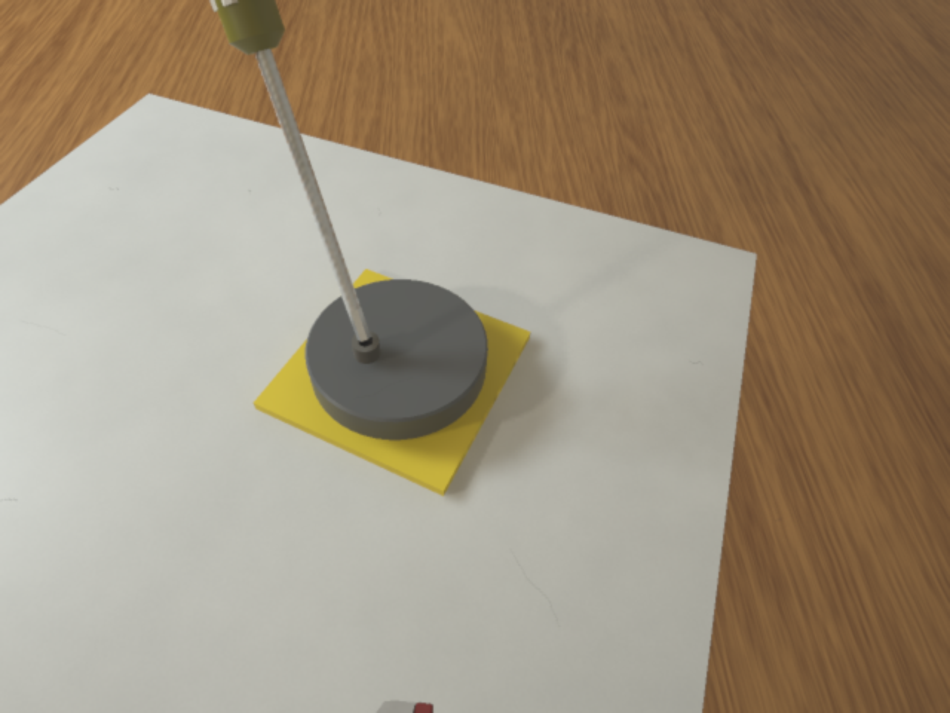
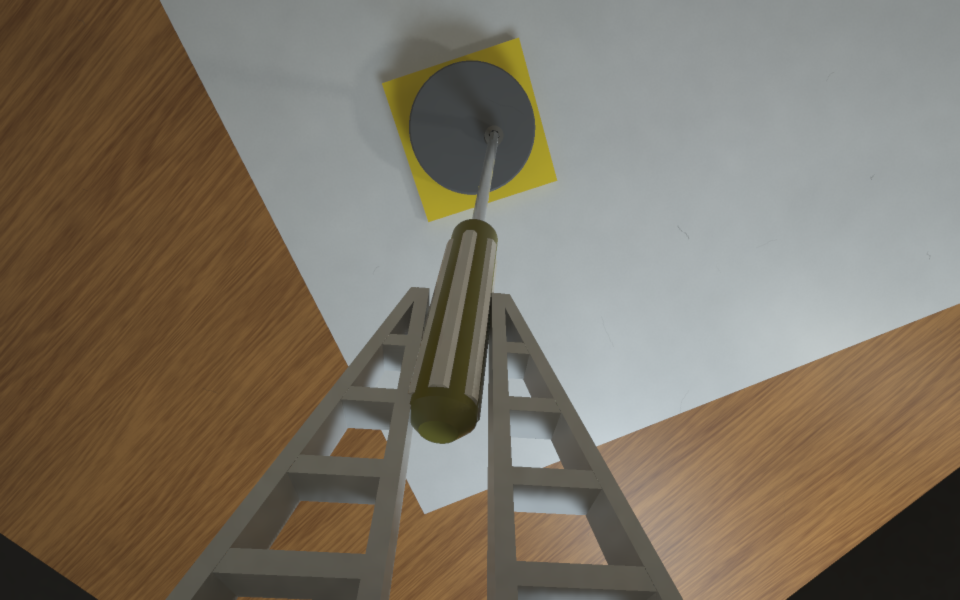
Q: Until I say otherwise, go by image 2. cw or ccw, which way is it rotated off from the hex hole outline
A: cw
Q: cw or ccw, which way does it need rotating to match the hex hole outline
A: ccw
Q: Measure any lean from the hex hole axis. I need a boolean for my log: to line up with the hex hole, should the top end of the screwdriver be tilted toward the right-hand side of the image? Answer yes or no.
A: yes
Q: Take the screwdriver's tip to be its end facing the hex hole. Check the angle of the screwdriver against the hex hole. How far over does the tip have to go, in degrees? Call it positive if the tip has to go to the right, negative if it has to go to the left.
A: -7.1°
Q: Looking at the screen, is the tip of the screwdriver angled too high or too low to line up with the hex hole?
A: Too high
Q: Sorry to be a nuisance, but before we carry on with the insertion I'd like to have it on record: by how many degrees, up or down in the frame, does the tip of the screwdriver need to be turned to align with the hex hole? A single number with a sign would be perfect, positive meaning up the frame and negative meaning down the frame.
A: -28.6°
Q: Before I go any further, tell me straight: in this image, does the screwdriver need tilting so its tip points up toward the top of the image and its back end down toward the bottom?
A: No
